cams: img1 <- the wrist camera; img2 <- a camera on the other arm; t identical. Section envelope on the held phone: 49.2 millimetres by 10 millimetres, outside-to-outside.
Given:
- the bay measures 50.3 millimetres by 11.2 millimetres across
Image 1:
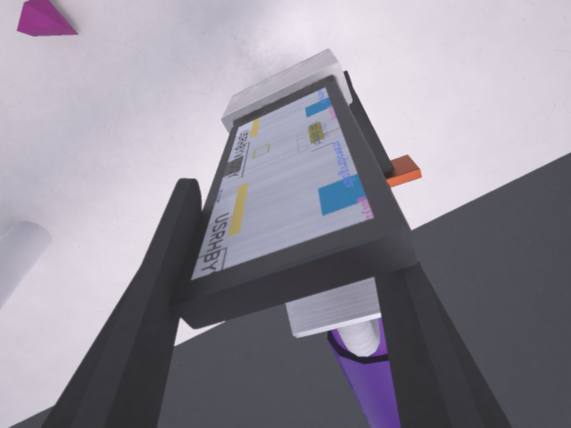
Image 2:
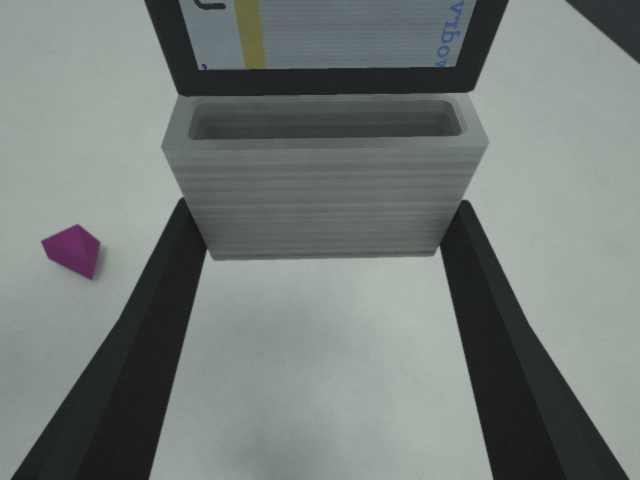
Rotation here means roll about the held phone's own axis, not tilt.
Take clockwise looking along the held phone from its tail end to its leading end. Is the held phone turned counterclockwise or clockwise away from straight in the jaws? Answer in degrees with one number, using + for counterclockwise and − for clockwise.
26
